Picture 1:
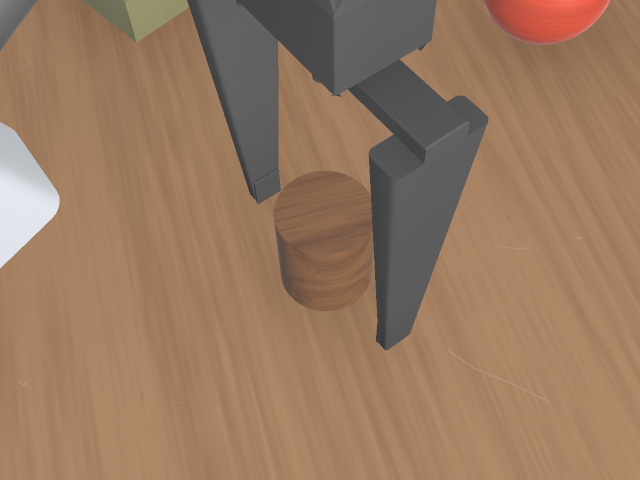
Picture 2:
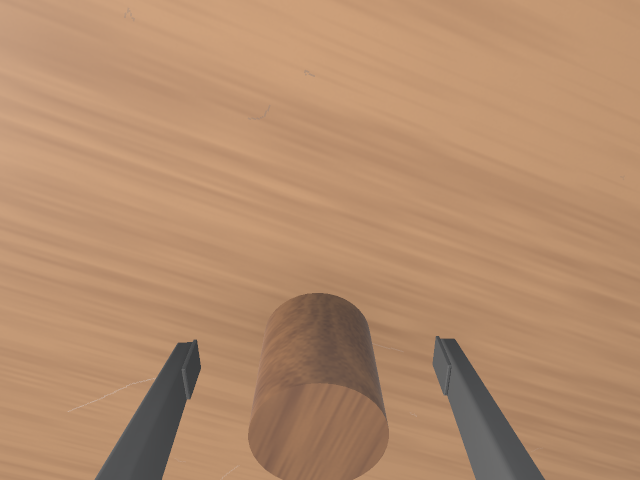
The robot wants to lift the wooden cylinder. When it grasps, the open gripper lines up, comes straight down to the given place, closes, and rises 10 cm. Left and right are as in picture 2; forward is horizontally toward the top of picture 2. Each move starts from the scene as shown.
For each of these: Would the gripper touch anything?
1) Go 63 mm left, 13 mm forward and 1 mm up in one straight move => Yes.
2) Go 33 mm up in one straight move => No.
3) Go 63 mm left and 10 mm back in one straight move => Yes.
